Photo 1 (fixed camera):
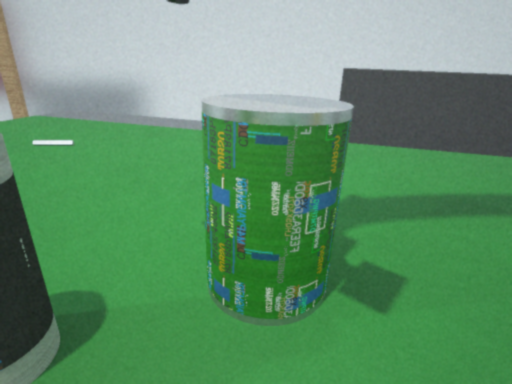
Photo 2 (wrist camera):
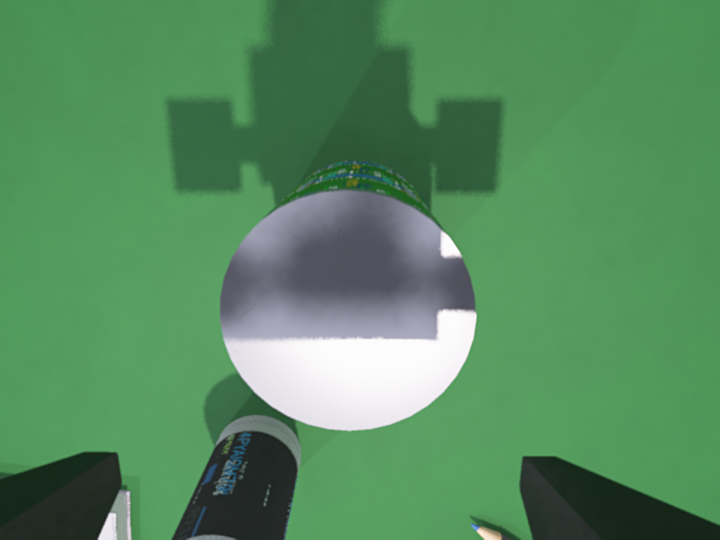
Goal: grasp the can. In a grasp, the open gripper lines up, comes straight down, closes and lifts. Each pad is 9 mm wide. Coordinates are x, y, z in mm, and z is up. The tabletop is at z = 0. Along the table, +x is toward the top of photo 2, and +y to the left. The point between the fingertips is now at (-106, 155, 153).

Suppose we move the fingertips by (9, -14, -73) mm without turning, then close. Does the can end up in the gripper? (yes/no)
no
